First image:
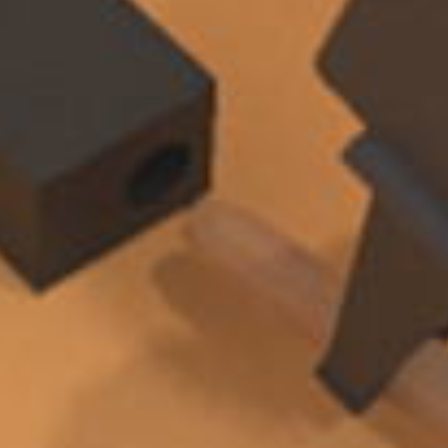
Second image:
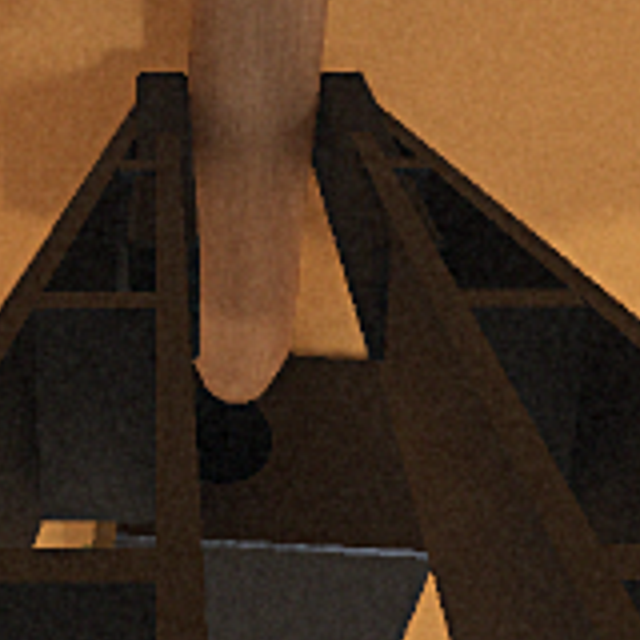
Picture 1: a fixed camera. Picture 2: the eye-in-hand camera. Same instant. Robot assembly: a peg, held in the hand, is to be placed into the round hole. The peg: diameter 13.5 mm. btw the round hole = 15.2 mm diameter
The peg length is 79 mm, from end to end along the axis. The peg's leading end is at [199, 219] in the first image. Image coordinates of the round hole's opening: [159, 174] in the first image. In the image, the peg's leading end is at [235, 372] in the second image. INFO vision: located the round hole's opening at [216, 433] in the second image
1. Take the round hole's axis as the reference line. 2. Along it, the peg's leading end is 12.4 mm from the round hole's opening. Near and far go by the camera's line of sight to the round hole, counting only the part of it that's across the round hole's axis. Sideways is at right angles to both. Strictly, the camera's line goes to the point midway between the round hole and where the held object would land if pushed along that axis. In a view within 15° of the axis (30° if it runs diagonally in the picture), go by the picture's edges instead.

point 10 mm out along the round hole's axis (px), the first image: [194, 208]
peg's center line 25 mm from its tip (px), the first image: [302, 292]
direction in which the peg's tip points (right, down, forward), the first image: [-0.66, -0.51, 0.56]
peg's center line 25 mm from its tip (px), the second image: [243, 245]
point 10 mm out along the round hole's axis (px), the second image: [226, 385]
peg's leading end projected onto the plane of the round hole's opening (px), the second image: [222, 433]
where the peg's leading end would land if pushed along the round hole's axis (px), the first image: [155, 177]
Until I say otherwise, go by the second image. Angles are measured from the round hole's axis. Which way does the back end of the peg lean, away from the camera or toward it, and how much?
Toward the camera, 6 degrees.
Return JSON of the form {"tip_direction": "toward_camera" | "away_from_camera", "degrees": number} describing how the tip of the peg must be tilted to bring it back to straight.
{"tip_direction": "toward_camera", "degrees": 6}
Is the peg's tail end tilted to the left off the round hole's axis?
yes
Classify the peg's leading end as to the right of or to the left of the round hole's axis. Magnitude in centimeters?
0.1 cm right
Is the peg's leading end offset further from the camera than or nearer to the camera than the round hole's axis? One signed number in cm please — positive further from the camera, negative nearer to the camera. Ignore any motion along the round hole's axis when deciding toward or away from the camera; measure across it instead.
0.0
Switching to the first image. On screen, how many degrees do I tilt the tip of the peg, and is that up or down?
8°, up
